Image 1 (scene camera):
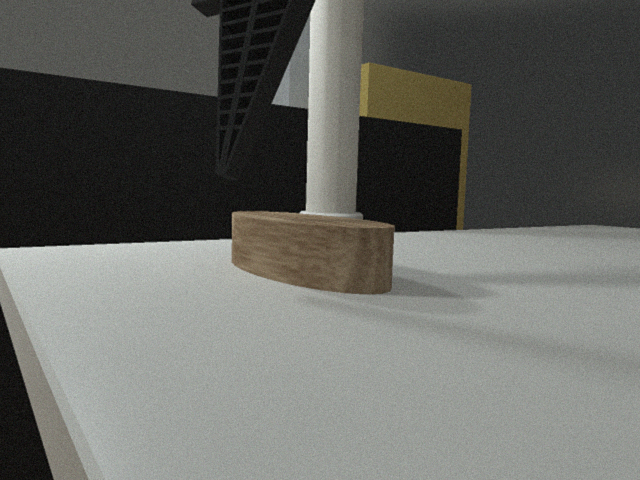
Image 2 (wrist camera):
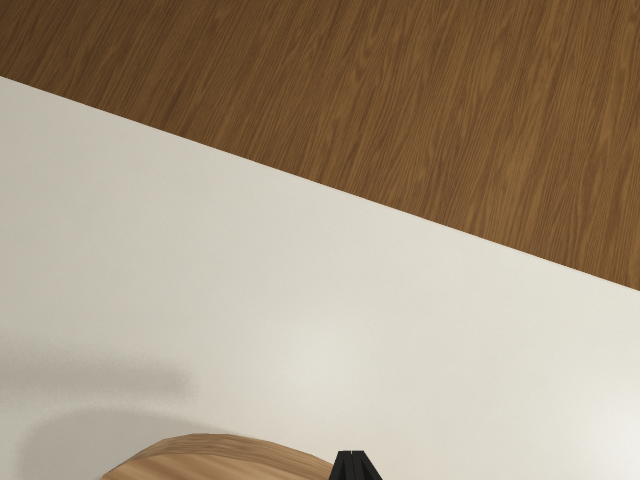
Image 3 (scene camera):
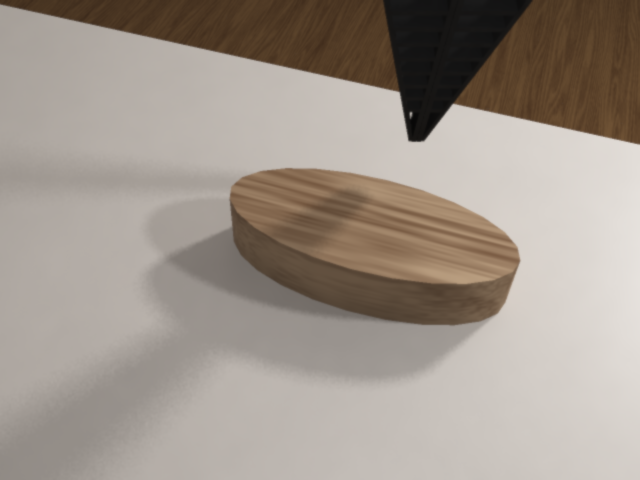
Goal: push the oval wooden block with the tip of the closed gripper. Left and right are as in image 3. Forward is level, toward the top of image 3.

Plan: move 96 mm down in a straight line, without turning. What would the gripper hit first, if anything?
The oval wooden block
